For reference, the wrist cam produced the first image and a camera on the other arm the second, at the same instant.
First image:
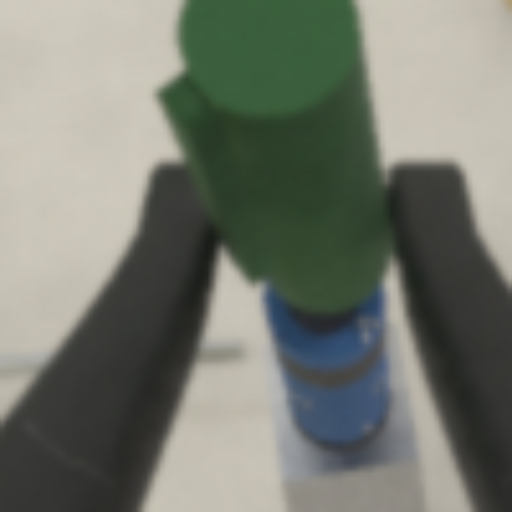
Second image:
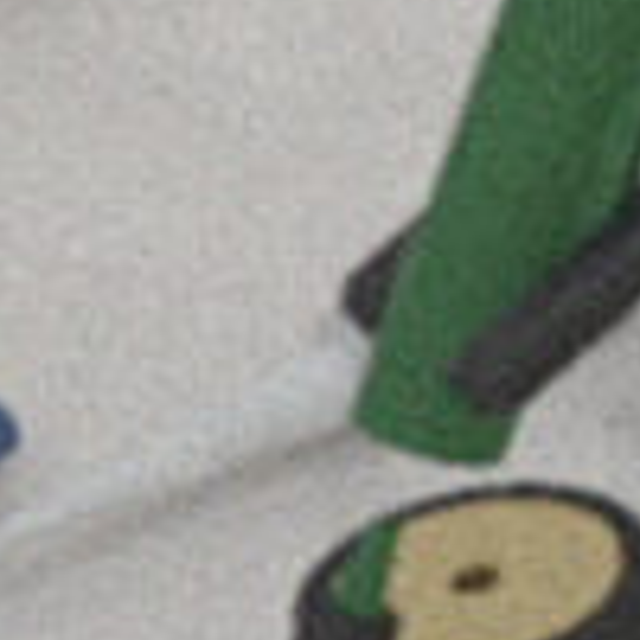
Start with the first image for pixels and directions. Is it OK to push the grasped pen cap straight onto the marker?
No. Tilt the grasped pen cap's back end 2 degrees right, pivoting on its leading end. Move the grasped pen cap 1.1 mm left and 1.2 mm toward the top of the picture. Then guide it straight on.
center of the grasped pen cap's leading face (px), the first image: [326, 247]
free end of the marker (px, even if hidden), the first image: [317, 252]
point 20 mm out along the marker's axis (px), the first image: [307, 191]
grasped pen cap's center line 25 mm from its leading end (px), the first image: [303, 162]
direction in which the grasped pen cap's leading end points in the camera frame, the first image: [0.08, 0.38, 0.92]
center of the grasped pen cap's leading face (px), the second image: [426, 439]
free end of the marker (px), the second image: [387, 521]
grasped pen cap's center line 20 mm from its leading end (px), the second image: [516, 195]
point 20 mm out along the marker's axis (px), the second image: [477, 274]
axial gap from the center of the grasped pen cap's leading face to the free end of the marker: 6.5 mm
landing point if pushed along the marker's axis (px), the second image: [397, 518]
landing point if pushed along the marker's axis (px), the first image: [328, 264]

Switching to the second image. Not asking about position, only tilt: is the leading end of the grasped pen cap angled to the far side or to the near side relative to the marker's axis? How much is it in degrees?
2 degrees to the far side

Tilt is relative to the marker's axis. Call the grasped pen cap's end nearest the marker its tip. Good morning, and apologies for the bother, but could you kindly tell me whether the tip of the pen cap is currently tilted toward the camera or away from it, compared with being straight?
Away
